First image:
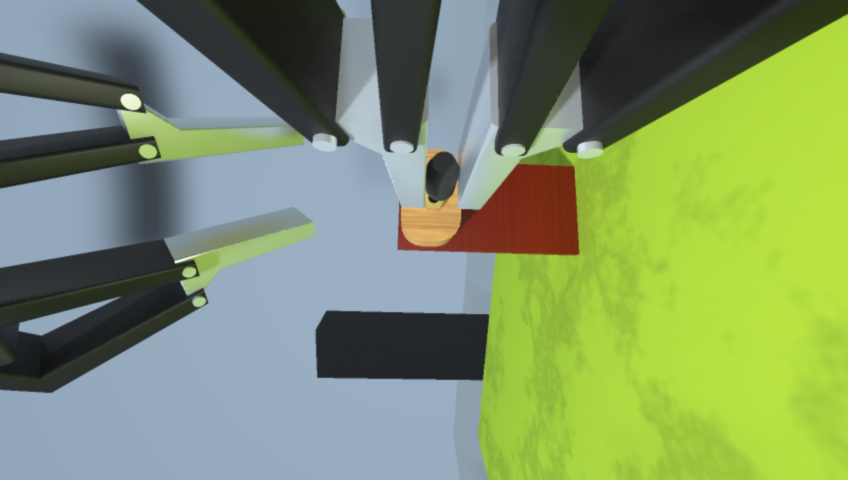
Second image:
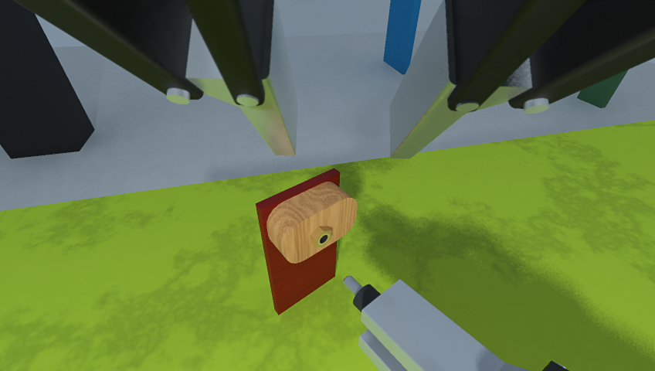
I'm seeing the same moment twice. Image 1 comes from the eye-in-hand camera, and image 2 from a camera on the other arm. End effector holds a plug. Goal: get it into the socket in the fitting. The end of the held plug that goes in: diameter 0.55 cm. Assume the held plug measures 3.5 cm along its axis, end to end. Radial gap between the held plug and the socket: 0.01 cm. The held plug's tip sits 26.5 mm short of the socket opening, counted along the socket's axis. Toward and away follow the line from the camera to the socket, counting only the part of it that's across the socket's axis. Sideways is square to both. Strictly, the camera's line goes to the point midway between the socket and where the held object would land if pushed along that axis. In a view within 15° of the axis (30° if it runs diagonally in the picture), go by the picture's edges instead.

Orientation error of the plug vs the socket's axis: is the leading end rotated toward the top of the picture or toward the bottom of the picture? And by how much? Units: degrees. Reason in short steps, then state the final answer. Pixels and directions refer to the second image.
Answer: Leading end at (346, 279)
10 mm back along its center line: (360, 293)
If it were straight, that would be at (360, 293)
The difference has a component of 0.5 px toward the top of the picture
At about 2.21 px/mm, that's 0.5 / 2.21 = 0.2 mm
Its rear end leans asin(0.2 / 10) = 1° that way, so its leading end points toward the bottom of the picture
Answer: Down, 1°
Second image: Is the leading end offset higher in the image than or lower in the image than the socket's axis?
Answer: Lower
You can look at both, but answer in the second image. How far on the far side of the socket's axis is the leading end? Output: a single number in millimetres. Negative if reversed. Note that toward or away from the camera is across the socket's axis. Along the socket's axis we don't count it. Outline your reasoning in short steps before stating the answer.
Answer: The second image: leading end at (346, 279), socket at (323, 239)
The first image: leading end at (438, 195), socket at (433, 197)
Let g be the gap along the axis, d the offset away from the second image's camera, and s the offset downward in the second image
s ≈ 6.2 mm
In the second image it looks 20.9 mm out along the axis: 0.85 g + 0.52 d - 0.01 s = 20.9
In the first image it looks 1.7 mm across the axis (right is positive): 0.76 d + 0.65 s = 1.7
Solving: g = 26.5 mm, d = -3.1 mm
Answer: -3.1
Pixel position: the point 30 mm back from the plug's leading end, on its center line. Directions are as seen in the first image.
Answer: (443, 167)
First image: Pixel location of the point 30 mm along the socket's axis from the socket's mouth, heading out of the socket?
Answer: (439, 176)
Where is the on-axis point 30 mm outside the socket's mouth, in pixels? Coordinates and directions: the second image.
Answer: (361, 276)
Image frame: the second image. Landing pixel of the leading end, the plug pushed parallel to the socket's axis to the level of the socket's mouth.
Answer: (313, 245)
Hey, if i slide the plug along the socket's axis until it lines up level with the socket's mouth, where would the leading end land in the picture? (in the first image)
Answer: (433, 211)
